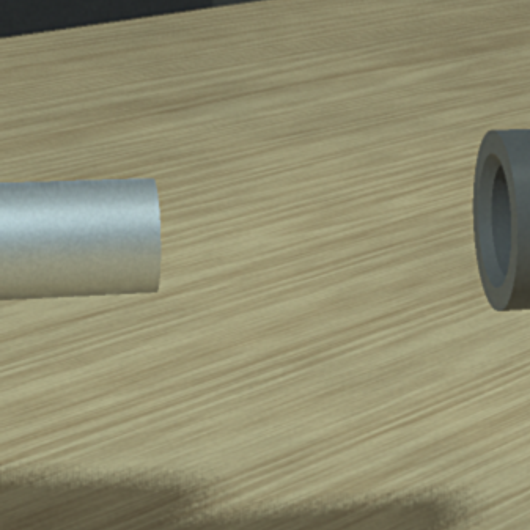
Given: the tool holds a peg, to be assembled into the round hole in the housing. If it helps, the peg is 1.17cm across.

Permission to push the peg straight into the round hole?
Yes. It's lined up and straight, so push it straight in.
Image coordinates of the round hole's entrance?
[494, 220]
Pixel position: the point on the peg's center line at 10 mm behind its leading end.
[51, 239]
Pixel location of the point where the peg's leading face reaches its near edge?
[160, 235]
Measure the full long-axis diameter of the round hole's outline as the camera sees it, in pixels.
112 px
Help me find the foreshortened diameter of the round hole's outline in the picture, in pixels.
27 px
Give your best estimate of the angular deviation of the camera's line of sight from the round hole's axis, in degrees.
76.0°
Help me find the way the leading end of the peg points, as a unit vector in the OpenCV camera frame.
[0.93, -0.02, 0.37]
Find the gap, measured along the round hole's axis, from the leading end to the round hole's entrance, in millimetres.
35.5 mm
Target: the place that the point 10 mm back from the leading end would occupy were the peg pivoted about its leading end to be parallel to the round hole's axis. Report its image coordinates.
[51, 239]
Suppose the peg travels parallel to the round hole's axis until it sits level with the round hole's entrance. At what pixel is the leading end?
[494, 220]
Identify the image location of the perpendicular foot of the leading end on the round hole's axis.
[154, 235]
